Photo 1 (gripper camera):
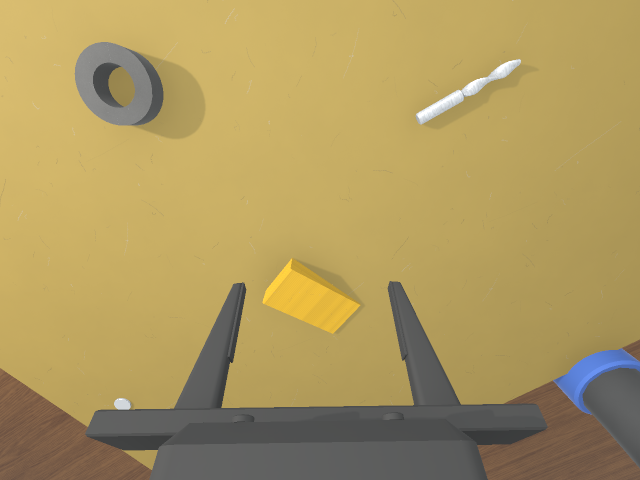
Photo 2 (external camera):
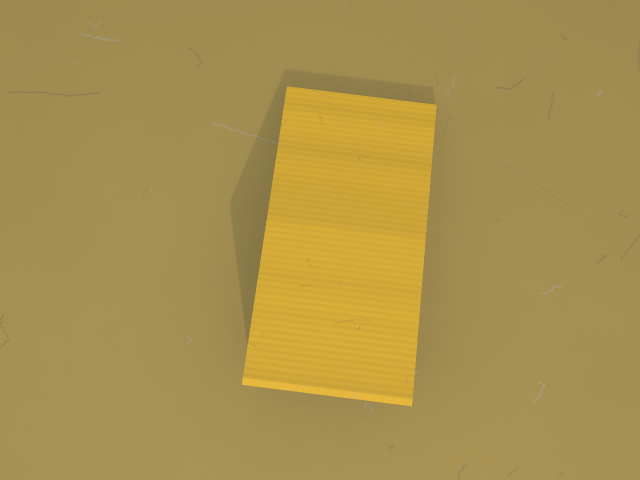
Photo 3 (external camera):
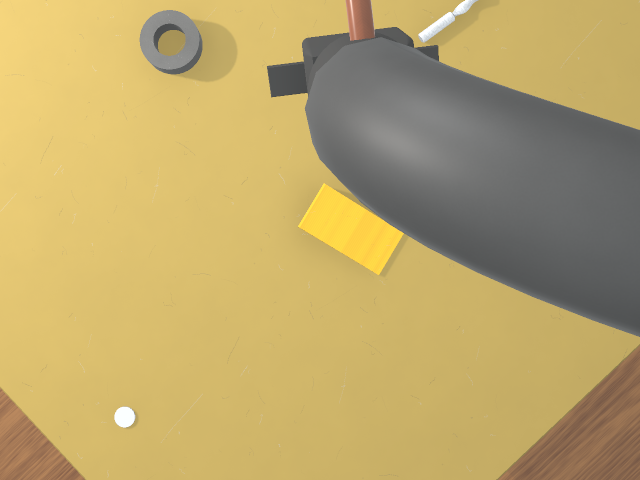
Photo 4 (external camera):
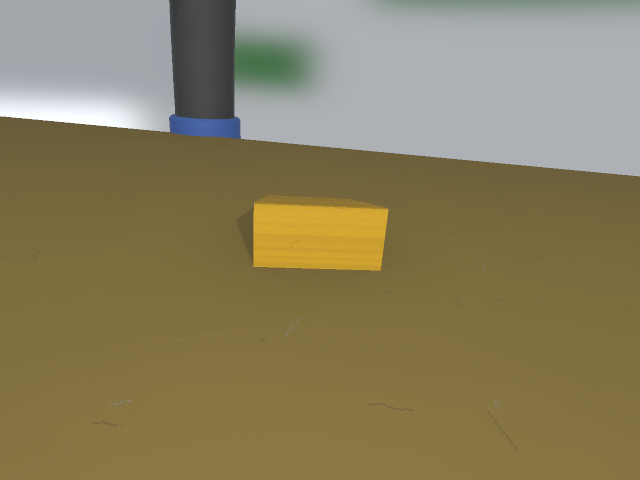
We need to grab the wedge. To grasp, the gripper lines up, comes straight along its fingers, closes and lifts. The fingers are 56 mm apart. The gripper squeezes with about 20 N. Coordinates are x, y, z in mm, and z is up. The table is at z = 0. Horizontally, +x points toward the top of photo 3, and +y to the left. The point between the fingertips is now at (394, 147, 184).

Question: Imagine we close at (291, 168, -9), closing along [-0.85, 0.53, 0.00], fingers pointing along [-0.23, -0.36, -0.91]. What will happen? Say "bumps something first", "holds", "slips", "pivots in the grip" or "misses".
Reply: bumps something first
